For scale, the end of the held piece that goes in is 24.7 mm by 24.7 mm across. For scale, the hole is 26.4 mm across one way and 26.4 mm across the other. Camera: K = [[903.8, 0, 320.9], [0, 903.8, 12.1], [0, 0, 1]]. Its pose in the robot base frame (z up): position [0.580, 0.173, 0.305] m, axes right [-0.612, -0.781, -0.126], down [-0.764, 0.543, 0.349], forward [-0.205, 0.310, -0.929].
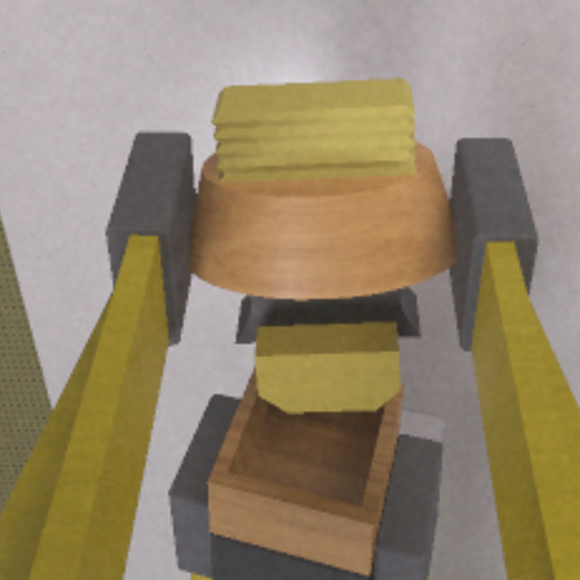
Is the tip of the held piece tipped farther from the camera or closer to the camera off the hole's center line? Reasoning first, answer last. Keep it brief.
If it were straight, the held piece would be seen about 41° from end-on
It's seen about 46° from end-on
Its rear end leans 46 - 41 = 5° farther from the camera, so its tip points closer to the camera
Answer: closer
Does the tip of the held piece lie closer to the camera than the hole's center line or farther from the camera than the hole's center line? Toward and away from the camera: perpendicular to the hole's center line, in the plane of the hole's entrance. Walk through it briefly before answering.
Tip at [332, 378], hole at [311, 430]
Gap along the axis ≈ 17.3 mm
Pushed straight in, it lands at [329, 439]
Its miss has a component of 8.0 px closer to the camera
Scale that way ≈ 4.36 px/mm
Offset = 8.0 / 4.36 = 1.8 mm
Answer: closer
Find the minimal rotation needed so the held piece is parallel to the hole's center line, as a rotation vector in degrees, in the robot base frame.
[-3, -4, -5]
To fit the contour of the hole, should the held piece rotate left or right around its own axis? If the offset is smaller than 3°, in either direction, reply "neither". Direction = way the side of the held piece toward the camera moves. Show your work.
Across its tip, its midline runs from [290, 379] to [374, 377]
Matched to the hole, that would run from [291, 372] to [373, 384]
So it's rolled about 14° right
Answer: left
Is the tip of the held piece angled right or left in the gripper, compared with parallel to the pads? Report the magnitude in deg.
right, 4°
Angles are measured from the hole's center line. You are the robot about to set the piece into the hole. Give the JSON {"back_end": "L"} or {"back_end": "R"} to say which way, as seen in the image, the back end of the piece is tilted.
{"back_end": "L"}
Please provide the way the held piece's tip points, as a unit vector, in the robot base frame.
[-0.82, 0.57, -0.03]
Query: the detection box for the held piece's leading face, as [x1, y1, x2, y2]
[288, 346, 376, 412]
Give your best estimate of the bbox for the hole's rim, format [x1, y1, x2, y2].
[227, 365, 388, 507]
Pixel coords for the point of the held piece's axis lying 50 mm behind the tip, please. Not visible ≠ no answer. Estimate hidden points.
[316, 149]
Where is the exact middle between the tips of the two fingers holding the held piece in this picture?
[322, 191]
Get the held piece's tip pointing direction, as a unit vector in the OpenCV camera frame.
[0.06, 0.93, 0.37]
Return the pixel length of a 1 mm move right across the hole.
5.0
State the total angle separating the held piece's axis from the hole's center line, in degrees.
7°
